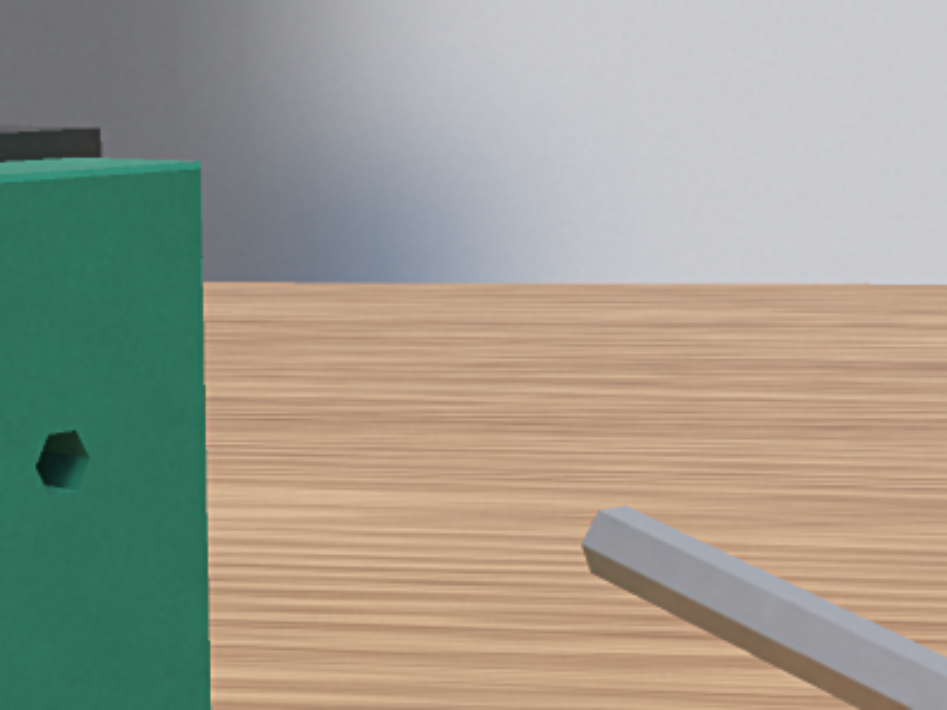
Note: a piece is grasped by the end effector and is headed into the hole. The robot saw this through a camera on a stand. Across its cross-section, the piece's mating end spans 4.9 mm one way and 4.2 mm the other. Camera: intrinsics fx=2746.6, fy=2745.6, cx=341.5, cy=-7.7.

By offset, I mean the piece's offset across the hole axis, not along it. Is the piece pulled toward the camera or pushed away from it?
pushed
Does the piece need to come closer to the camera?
Yes.
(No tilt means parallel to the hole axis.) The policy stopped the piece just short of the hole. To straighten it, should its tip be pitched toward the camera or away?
Its tip should be pitched toward the camera.
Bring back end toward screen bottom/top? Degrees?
Toward screen top, 13°
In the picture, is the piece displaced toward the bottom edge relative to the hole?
No
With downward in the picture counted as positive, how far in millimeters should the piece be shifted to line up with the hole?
+0.7 mm
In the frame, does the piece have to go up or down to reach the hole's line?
It has to go down in the frame.
